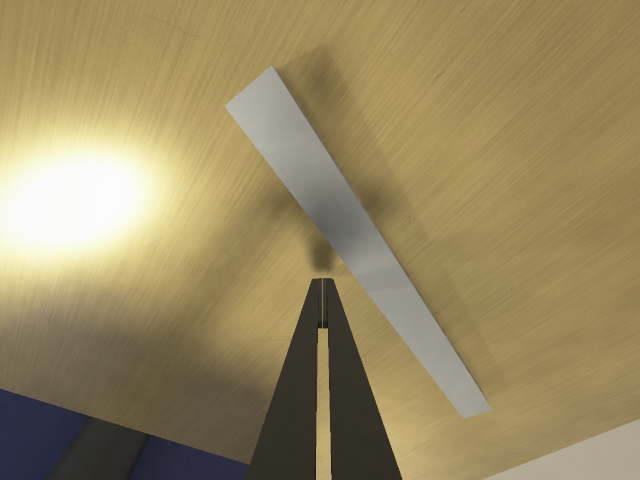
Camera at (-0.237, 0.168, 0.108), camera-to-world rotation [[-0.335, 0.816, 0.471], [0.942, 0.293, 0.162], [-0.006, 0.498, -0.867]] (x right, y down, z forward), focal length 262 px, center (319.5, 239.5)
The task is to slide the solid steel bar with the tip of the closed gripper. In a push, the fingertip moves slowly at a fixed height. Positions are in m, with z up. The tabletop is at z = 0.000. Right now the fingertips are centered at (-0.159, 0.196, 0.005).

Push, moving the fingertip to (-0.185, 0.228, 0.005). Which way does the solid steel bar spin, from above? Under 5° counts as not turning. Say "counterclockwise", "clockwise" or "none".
clockwise
